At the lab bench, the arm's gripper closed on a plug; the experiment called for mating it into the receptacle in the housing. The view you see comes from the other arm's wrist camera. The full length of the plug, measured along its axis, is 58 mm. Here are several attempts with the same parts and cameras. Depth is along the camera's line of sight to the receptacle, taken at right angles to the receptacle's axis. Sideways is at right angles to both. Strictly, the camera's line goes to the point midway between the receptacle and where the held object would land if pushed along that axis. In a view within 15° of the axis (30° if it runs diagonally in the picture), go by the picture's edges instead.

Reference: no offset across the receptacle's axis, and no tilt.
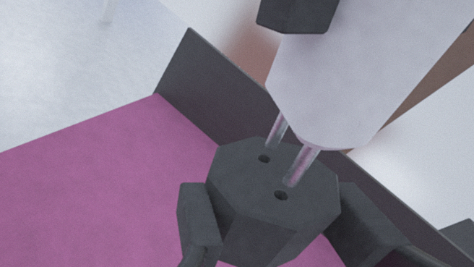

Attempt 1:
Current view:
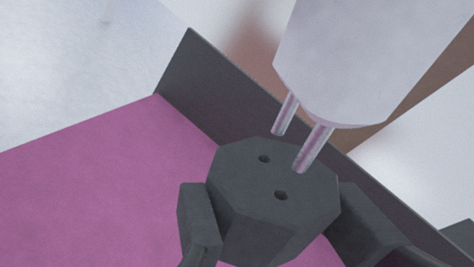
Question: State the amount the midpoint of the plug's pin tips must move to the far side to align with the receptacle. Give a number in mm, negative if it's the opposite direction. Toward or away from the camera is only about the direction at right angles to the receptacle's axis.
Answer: 0.0
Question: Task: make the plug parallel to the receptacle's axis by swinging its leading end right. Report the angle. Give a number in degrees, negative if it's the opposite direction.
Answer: 0
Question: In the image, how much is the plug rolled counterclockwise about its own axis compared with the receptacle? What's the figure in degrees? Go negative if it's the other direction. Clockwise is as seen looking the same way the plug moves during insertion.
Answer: 0
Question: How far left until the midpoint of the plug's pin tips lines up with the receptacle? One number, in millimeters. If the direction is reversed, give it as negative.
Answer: 0.0
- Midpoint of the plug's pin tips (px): [286, 150]
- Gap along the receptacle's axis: 11.5 mm

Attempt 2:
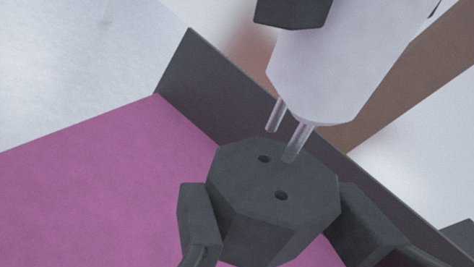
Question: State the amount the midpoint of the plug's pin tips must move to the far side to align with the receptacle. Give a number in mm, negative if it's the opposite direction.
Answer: -14.8
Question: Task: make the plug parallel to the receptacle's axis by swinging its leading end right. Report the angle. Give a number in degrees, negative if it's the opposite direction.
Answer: 0
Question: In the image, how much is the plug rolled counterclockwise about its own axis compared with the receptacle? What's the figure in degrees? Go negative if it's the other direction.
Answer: 0
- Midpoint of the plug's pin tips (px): [277, 144]
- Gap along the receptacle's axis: 3.0 mm

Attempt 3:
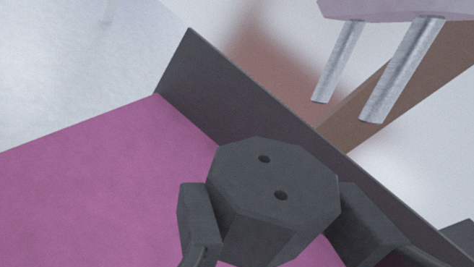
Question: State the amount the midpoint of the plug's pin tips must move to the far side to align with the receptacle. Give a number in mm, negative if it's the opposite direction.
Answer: +7.2
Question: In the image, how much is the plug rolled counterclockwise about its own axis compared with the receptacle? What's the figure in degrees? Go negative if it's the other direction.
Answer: 0
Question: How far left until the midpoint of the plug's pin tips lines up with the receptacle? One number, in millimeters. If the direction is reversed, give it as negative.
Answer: +6.7
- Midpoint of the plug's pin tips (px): [340, 111]
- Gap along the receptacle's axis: 31.6 mm
